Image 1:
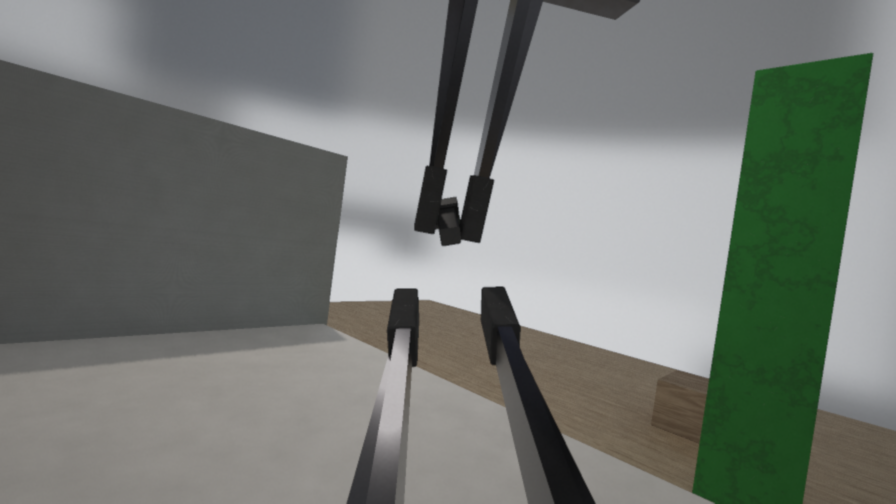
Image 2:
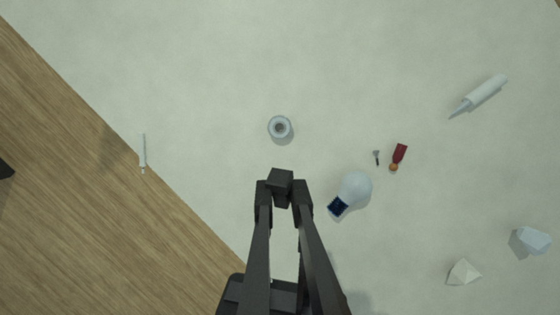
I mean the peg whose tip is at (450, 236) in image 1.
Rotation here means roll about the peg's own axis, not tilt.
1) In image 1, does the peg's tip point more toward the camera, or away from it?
toward

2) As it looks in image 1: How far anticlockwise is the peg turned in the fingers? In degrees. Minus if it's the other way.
20
